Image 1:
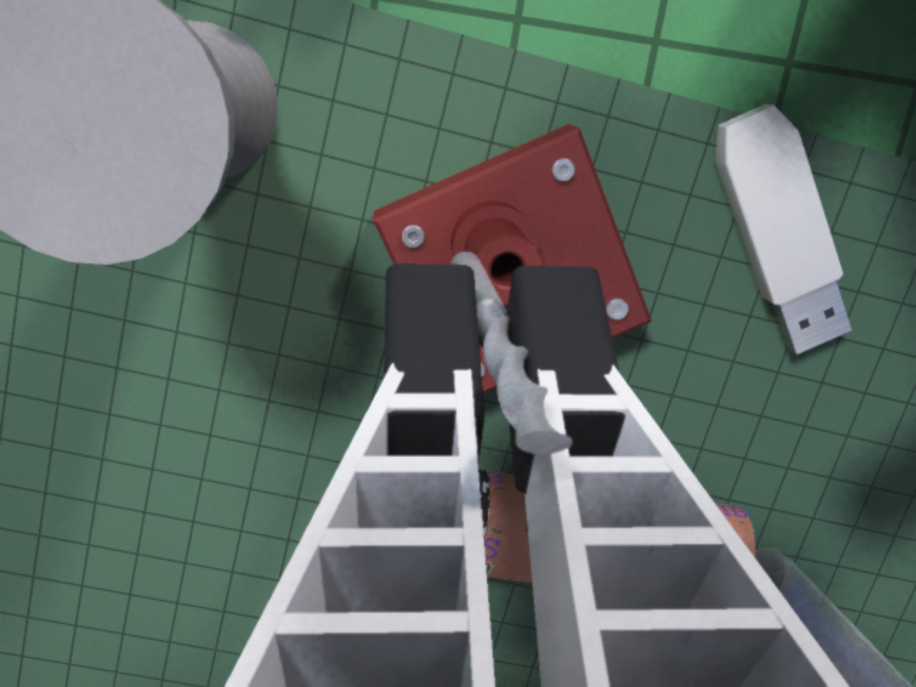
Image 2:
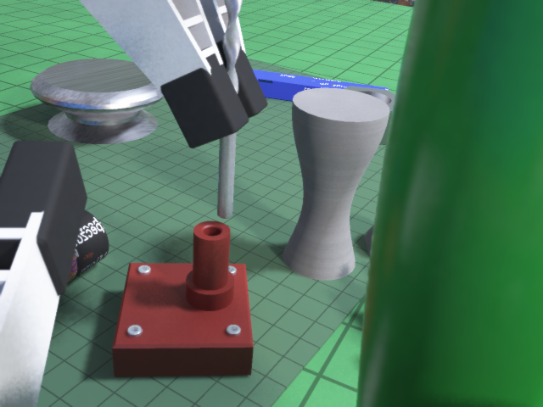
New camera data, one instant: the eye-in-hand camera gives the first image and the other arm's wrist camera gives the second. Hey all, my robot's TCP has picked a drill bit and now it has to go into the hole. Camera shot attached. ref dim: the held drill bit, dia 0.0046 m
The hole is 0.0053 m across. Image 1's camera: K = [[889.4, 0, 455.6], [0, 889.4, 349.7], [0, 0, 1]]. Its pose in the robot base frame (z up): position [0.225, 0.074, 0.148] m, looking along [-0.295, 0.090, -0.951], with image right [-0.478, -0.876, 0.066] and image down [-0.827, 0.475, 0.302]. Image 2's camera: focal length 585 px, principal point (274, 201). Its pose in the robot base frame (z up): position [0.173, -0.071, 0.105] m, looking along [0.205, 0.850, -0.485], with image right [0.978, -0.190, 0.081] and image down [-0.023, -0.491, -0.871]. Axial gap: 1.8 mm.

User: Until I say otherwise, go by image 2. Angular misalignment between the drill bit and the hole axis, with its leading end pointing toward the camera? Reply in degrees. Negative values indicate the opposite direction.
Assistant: -1
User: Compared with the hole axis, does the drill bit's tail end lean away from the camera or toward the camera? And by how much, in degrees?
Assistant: toward, 1 deg
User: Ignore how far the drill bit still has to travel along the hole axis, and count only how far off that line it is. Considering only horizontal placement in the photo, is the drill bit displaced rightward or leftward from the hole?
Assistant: It's displaced rightward.
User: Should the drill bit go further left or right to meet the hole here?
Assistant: left
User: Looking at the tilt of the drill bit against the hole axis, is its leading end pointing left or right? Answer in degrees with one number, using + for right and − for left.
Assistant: 0
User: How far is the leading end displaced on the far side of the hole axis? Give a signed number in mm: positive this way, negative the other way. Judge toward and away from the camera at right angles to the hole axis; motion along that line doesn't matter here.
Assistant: 5.8
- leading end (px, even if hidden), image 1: (465, 265)
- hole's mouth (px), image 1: (507, 270)
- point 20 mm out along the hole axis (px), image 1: (525, 302)
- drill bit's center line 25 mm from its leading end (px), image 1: (484, 307)
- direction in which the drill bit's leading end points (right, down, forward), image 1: [-0.08, -0.30, 0.95]
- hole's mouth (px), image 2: (212, 230)
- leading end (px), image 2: (224, 215)
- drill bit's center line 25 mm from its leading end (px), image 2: (227, 138)
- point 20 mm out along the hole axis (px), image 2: (214, 168)
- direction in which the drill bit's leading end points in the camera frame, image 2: [-0.08, 0.86, 0.50]
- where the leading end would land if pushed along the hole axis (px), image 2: (224, 220)
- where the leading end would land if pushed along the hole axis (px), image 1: (464, 263)
